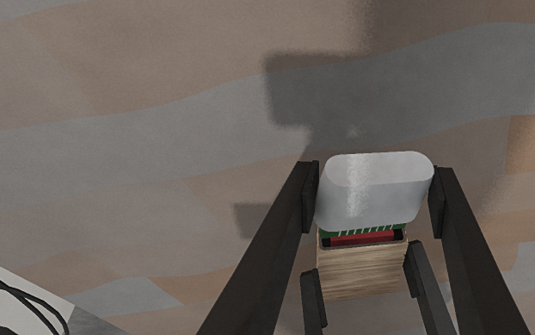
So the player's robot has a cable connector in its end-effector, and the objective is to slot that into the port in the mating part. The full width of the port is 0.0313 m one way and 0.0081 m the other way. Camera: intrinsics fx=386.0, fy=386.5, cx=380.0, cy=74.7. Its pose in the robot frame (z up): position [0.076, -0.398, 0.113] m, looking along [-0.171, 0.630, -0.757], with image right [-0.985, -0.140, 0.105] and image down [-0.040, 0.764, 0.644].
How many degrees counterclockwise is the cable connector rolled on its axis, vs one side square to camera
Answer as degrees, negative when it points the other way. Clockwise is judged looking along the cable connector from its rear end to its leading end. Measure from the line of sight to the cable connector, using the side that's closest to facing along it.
30.9

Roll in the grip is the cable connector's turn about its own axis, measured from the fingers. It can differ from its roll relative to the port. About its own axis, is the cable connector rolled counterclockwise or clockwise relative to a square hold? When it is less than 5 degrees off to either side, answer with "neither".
counterclockwise

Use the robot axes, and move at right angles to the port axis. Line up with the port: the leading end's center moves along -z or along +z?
-z

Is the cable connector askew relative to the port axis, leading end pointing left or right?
left

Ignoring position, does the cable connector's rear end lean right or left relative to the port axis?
right

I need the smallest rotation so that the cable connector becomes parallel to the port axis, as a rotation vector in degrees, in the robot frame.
[0, -1, 7]

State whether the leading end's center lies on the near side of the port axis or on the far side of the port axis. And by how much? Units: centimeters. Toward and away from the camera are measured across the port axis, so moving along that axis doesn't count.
0.6 cm to the near side

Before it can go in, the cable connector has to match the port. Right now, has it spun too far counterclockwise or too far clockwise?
counterclockwise

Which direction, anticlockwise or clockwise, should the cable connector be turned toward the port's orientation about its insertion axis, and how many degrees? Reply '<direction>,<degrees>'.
clockwise,6.8

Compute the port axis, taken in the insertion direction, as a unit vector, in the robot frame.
[-0.02, 1.00, 0.08]

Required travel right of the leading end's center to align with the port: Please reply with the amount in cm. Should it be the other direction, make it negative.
0.1

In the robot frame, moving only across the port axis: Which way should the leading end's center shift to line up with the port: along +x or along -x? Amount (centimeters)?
0.2 cm -x

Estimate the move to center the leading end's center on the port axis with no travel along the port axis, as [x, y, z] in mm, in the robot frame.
[-1.9, 0.4, -5.8]
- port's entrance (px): (362, 234)
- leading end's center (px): (362, 223)
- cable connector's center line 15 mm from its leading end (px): (371, 196)
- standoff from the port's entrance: 1.6 cm
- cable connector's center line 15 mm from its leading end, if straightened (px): (366, 196)
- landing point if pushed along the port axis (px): (358, 248)
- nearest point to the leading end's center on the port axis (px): (366, 209)
